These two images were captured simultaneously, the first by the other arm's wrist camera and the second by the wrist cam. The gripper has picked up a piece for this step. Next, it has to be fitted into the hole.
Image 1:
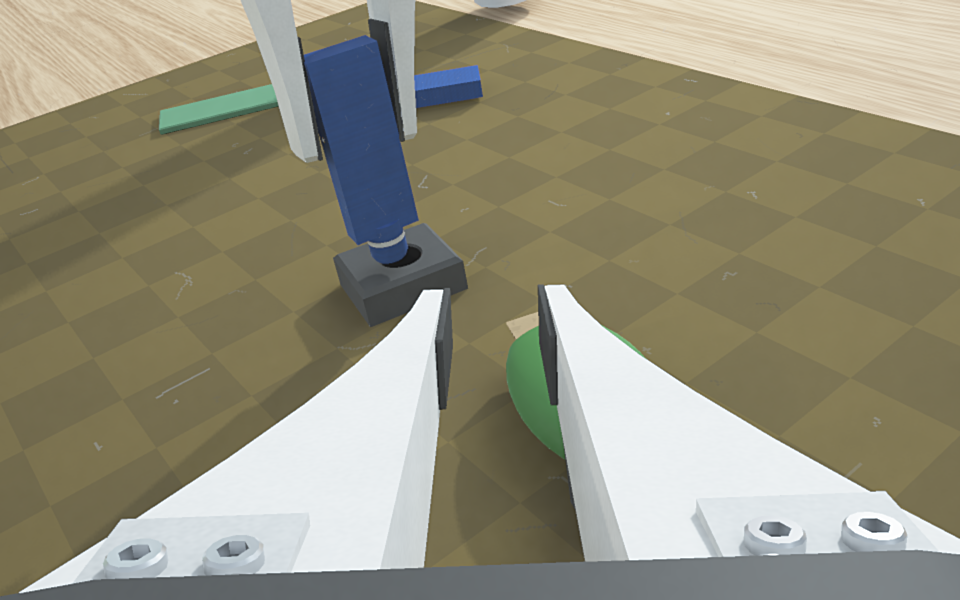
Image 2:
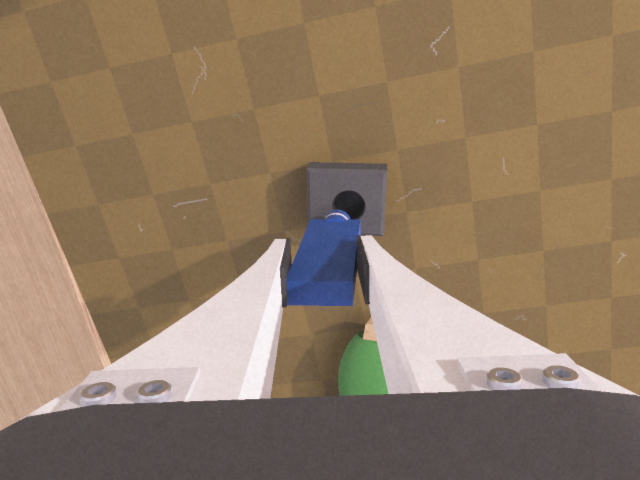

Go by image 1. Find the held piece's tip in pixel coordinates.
(390, 254)
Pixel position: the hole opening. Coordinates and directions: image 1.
(400, 255)
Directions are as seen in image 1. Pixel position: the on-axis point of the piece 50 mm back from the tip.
(350, 103)
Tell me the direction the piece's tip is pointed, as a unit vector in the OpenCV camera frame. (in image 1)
[0.16, 0.82, 0.55]
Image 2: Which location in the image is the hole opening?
(348, 206)
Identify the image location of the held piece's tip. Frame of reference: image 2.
(337, 221)
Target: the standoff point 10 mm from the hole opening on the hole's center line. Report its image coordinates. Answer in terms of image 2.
(347, 214)
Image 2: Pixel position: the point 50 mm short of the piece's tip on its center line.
(324, 271)
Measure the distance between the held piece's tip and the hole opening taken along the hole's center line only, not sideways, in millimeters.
4.6 mm
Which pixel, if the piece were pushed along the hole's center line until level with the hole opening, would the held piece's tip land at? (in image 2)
(338, 217)
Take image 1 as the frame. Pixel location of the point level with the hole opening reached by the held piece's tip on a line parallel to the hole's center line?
(393, 267)
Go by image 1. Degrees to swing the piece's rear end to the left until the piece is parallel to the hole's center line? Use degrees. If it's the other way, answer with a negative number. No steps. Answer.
-1
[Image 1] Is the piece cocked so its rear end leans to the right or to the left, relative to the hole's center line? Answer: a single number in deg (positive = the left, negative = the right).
1
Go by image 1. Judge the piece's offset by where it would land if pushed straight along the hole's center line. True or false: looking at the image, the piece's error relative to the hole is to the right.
False
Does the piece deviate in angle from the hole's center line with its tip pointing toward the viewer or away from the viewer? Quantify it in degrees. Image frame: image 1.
0 degrees
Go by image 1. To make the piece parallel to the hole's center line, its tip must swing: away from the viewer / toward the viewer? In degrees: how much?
0 degrees
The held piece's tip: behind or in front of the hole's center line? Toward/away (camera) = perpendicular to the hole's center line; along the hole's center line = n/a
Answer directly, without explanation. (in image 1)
In front
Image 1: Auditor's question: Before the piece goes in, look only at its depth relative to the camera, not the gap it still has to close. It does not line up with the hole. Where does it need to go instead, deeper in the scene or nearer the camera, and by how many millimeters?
Deeper in the scene, 6.1 mm
